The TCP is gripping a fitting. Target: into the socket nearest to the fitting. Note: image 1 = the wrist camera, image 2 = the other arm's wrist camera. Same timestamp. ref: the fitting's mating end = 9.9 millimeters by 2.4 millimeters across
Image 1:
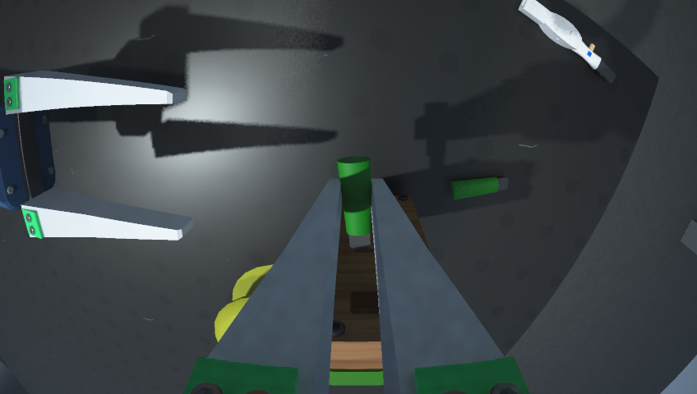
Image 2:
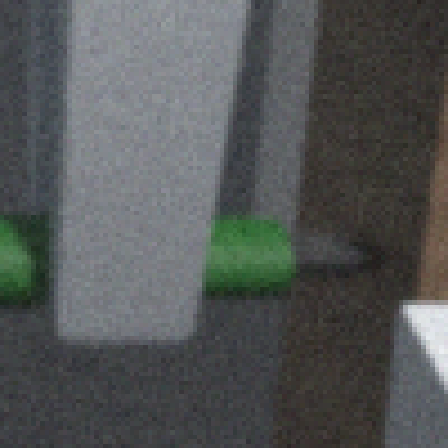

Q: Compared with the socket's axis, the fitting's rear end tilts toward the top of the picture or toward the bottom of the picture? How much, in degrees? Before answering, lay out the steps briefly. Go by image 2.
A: Leading end at (360, 257)
30 mm back along its center line: (86, 259)
If it were straight, that would be at (83, 253)
The difference has a component of 6.5 px toward the bottom of the picture
At about 9.58 px/mm, that's 6.5 / 9.58 = 0.7 mm
Its rear end leans asin(0.7 / 30) = 1° that way, so its leading end points toward the top of the picture
So: 1° down
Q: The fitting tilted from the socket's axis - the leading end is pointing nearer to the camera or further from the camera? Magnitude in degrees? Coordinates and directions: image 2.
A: 4° further
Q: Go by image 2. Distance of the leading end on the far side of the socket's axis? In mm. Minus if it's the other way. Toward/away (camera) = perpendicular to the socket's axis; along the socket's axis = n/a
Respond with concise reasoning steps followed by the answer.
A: Image 2: leading end at (360, 257), socket at (370, 258)
Image 1: leading end at (360, 248), socket at (364, 250)
Let g be the gap along the axis, d the offset away from image 2's camera, and s the offset downward in image 2
s ≈ -0.1 mm
In image 2 it looks 1.1 mm out along the axis: 0.96 g + 0.29 d = 1.1
In image 1 it looks -2.2 mm across the axis (right is positive): 0.94 d - 0.34 s = -2.2
Solving: g = 1.9 mm, d = -2.4 mm
So: -2.4
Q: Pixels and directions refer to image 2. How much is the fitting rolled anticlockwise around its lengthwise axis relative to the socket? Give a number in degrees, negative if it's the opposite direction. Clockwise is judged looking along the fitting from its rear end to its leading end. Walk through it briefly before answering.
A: Across its leading end, its midline runs from (359, 264) to (361, 249)
Matched to the socket, that would run from (359, 264) to (361, 249)
So it's rolled about 0°
So: 0
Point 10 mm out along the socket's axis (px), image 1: (365, 232)
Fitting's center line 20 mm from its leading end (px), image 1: (357, 211)
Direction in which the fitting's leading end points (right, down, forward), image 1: [0.07, 0.91, 0.42]
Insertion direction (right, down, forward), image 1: [0.00, 0.91, 0.42]
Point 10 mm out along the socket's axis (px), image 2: (280, 256)
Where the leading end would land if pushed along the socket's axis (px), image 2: (376, 257)
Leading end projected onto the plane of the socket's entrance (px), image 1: (360, 251)
